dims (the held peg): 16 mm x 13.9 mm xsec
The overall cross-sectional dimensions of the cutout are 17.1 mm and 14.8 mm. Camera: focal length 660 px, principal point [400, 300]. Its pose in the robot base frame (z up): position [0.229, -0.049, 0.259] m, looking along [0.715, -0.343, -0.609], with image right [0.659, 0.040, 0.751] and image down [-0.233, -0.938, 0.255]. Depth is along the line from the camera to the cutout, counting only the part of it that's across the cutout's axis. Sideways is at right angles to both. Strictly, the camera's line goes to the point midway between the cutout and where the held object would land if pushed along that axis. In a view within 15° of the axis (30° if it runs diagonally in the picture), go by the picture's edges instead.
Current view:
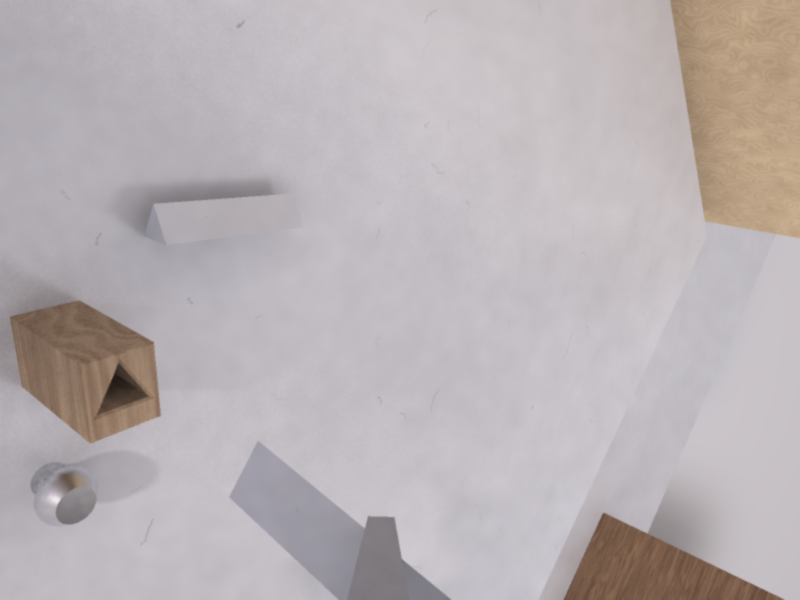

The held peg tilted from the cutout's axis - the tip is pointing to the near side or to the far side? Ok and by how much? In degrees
near side, 6°
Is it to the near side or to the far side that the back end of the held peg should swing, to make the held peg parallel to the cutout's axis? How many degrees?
near side, 6°
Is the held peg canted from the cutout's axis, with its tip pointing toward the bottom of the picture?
no
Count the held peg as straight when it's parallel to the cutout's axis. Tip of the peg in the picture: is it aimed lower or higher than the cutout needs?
higher
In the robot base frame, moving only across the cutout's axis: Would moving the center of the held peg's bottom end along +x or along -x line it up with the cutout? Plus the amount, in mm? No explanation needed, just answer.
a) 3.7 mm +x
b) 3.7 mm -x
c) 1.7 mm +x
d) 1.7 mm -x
b
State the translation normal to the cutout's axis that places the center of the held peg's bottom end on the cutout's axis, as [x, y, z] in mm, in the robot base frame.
[-3.7, 0.0, 0.0]
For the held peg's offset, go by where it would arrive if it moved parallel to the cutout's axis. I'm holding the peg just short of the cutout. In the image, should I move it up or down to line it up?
down
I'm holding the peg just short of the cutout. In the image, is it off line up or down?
up
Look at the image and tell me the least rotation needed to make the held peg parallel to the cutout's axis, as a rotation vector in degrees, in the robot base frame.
[-8, 0, 0]
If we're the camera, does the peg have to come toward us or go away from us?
toward us
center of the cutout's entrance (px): [123, 392]
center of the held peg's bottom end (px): [256, 469]
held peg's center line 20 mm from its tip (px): [307, 513]
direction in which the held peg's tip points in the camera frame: [-0.74, -0.39, 0.56]
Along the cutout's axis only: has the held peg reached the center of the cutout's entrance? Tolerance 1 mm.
no
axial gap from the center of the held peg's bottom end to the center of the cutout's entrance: 61.5 mm
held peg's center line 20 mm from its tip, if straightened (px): [308, 504]
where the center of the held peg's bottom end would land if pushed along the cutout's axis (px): [134, 388]
